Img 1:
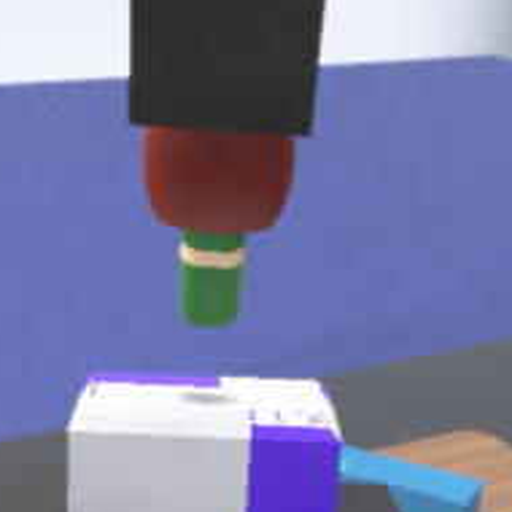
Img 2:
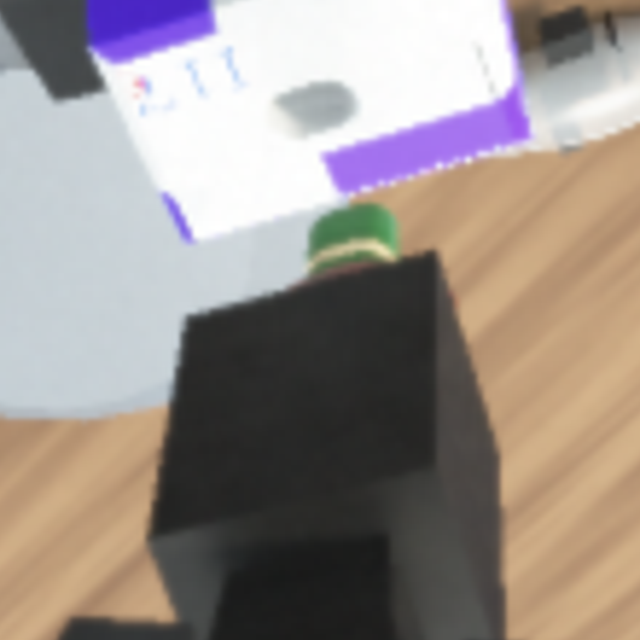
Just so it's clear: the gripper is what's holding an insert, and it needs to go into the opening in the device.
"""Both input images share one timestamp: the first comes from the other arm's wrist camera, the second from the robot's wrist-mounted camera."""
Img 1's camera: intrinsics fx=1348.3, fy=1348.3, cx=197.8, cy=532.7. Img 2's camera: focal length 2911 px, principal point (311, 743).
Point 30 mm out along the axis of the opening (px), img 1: (226, 121)
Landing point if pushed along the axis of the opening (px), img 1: (205, 384)
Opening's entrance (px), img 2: (310, 113)
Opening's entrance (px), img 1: (213, 397)
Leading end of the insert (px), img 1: (208, 316)
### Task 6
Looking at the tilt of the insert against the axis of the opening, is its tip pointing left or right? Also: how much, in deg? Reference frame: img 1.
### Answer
Left, 0.9°
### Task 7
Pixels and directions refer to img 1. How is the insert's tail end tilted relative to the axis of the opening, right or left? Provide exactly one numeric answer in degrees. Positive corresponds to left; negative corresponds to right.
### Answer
-0.9
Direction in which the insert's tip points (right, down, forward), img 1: [-0.05, 0.73, 0.68]
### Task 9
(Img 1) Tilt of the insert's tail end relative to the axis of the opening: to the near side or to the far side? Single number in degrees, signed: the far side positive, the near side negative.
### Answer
-21.9
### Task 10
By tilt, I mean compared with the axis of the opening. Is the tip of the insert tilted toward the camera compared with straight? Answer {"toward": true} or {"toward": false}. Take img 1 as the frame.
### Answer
{"toward": false}
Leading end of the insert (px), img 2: (353, 230)
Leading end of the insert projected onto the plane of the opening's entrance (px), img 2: (343, 158)
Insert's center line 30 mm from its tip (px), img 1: (224, 63)
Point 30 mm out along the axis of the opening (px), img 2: (350, 400)
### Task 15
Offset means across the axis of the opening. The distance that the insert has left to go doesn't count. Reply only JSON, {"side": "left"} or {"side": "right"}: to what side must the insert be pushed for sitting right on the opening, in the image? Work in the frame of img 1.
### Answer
{"side": "right"}
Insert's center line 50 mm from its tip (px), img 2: (333, 551)
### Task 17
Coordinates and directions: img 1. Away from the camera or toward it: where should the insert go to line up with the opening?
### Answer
Toward it
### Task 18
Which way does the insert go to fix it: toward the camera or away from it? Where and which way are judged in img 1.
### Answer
Toward the camera, 5 mm.
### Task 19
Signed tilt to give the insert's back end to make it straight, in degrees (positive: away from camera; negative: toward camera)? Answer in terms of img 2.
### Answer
+21.3°
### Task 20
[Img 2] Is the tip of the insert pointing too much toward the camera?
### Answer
No
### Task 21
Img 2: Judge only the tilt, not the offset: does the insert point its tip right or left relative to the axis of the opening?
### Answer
Right
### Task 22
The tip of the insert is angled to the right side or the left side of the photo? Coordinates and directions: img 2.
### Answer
It is angled to the right side.
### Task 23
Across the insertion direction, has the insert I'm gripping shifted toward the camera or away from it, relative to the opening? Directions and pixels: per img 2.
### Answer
It has shifted away from the camera.
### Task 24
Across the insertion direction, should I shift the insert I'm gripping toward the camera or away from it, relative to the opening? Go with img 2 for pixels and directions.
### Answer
I should shift it toward the camera.
